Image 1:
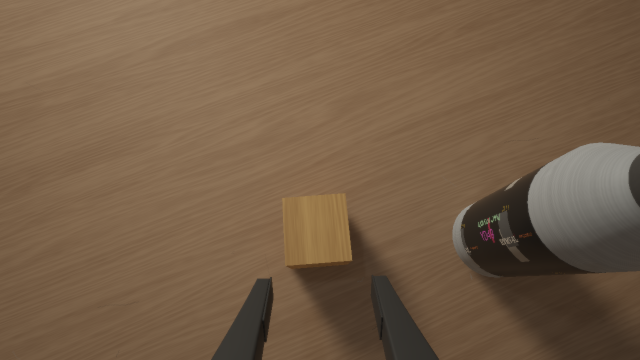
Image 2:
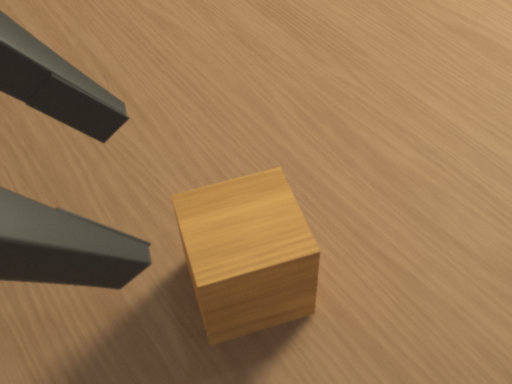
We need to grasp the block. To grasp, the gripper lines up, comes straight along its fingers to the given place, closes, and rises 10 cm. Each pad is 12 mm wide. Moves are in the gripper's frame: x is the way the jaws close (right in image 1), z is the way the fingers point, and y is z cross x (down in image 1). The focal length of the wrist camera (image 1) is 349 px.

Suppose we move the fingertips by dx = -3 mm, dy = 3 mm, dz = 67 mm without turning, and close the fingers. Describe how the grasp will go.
It's held firmly, and lifts cleanly.
